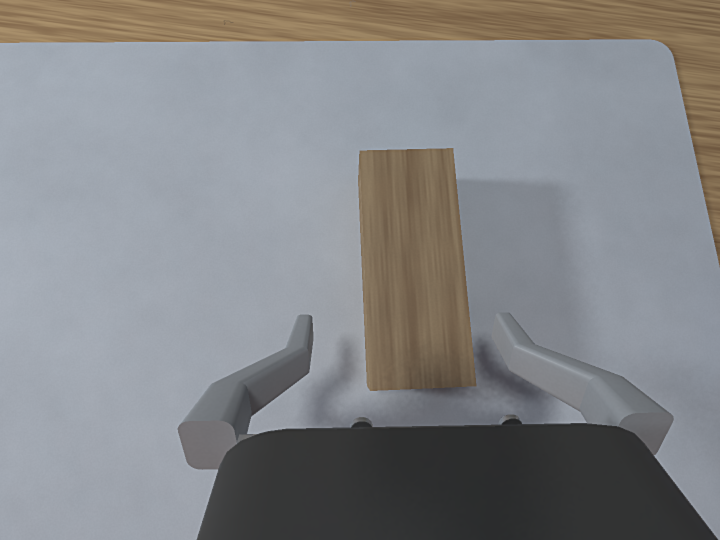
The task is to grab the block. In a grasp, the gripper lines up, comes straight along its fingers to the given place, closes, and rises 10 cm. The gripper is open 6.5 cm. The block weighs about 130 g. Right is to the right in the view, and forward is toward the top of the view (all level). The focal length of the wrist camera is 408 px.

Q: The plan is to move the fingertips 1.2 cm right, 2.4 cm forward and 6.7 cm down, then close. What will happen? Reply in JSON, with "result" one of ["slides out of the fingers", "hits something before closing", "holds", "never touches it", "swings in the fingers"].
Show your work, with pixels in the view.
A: Open fingertips: (347, 291) and (469, 290)
Their height above the table: 1.5 cm
Way in: clear.
The fingers overlap it by 3.3 cm from their tips.
Width at the pads: 4.8 cm
Once gripped, the pads press on it head-on.
Weight: about 130 g
Center of mass: (409, 269)
The pads can hold that.
Answer: {"result": "holds"}

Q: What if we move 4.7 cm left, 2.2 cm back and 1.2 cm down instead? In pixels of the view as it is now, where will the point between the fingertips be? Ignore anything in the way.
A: (275, 387)

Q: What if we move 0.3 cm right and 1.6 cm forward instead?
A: (410, 284)
